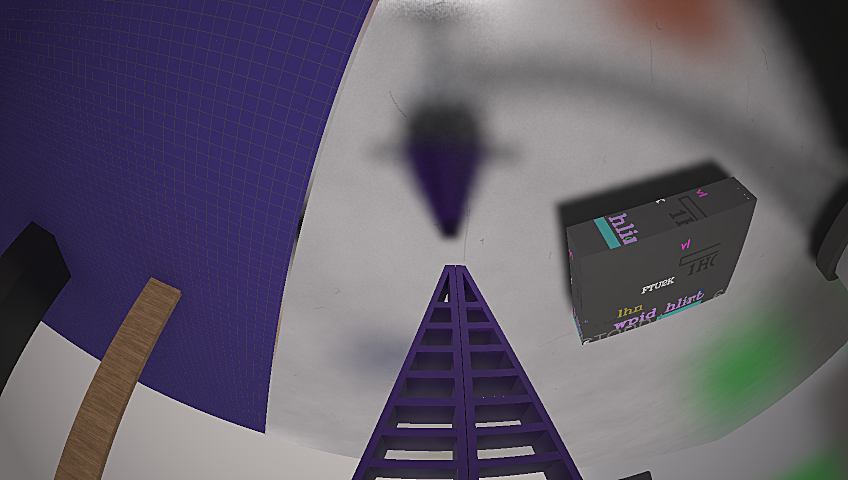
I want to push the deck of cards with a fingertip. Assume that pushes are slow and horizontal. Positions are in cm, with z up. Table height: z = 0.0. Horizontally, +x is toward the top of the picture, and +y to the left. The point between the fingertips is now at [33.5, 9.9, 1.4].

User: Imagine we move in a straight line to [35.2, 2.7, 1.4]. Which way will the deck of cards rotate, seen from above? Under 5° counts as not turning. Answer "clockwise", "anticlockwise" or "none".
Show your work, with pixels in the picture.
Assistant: The push goes from [454, 276] to [633, 243].
In the picture, it goes mostly right.
The center of mass is at [662, 265]. Projected to the push's height, it's at [667, 273].
The push's line passes above the center of mass.
Pushing right, above the center of mass, turns it clockwise.
Answer: clockwise
